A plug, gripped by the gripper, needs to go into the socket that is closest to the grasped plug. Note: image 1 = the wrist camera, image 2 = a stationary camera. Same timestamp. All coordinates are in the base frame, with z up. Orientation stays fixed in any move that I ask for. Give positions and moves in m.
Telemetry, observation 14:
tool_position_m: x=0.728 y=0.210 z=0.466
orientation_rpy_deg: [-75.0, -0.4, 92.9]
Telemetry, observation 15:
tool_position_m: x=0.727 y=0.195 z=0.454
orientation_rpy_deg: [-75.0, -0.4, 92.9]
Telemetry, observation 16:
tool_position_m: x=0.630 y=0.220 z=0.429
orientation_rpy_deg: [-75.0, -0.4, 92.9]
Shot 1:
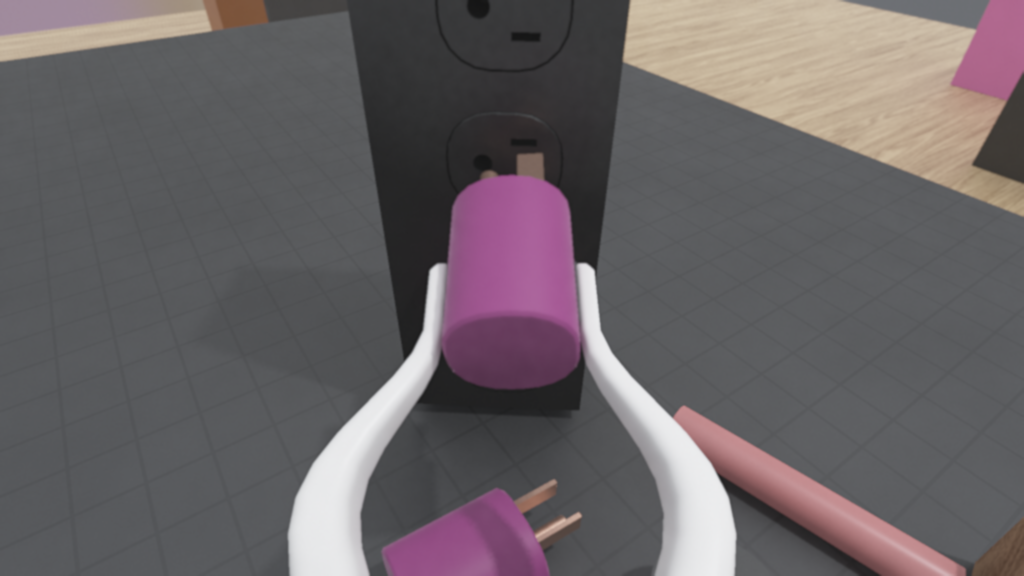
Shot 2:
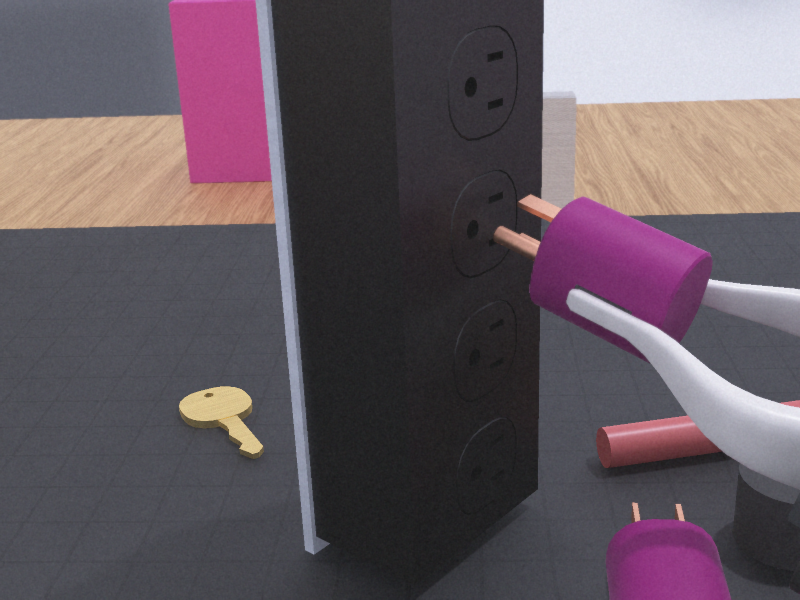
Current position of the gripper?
x=0.630 y=0.220 z=0.429

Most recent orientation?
[-75.0, -0.4, 92.9]
